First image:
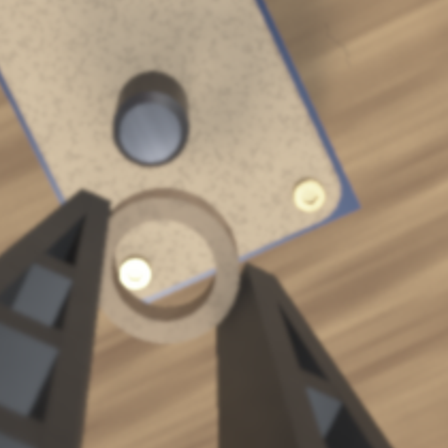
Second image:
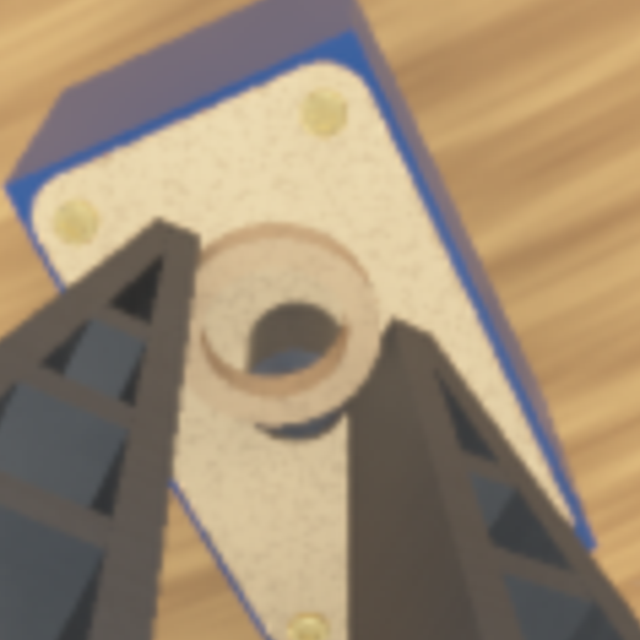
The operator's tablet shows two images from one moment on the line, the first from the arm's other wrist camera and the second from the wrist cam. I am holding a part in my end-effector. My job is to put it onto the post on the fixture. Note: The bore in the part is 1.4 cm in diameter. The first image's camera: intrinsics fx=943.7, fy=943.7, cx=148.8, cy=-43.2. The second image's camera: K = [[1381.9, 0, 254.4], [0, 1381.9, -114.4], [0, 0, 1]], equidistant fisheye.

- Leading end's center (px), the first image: (165, 257)
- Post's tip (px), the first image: (150, 132)
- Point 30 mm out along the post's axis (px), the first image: (143, 210)
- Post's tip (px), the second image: (296, 403)
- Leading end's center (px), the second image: (273, 314)
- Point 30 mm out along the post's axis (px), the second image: (296, 557)
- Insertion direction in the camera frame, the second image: [0.03, -0.11, 0.99]
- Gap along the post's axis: 9.4 mm
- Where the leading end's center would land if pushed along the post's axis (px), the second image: (274, 278)
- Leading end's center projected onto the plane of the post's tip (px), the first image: (166, 230)
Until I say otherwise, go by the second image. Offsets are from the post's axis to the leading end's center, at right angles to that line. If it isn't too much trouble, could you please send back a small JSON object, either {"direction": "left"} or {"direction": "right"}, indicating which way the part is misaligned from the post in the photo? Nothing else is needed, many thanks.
{"direction": "left"}
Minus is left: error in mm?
-2.5 mm
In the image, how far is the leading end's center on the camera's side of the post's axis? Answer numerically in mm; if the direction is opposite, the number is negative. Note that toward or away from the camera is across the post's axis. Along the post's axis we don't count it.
14.9
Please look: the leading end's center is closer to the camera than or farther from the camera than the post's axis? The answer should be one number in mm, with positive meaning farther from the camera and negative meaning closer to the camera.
-14.9
